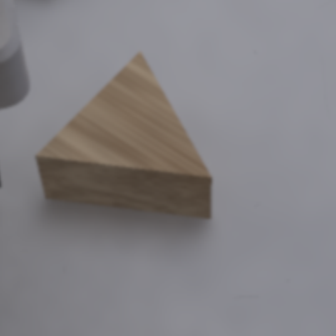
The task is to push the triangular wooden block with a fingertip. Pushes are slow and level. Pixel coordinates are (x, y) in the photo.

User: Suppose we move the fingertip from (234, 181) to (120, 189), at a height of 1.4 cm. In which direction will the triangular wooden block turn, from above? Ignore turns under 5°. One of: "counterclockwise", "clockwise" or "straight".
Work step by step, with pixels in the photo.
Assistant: In the photo, it goes mostly left.
The center of mass is at (131, 148). Projected to the push's height, it's at (132, 154).
The push's line passes below the center of mass.
Pushing left, below the center of mass, turns it clockwise.
Answer: clockwise
